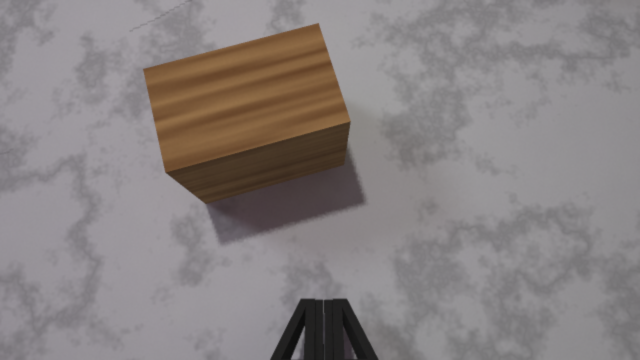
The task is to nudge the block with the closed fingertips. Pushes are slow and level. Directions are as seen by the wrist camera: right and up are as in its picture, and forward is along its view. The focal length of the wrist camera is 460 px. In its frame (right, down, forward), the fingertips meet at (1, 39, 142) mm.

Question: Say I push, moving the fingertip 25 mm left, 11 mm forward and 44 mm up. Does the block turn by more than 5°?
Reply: Yes.

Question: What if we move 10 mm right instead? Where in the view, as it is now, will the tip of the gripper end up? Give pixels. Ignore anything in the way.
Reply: (356, 305)

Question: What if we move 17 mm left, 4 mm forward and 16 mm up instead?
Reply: (271, 250)
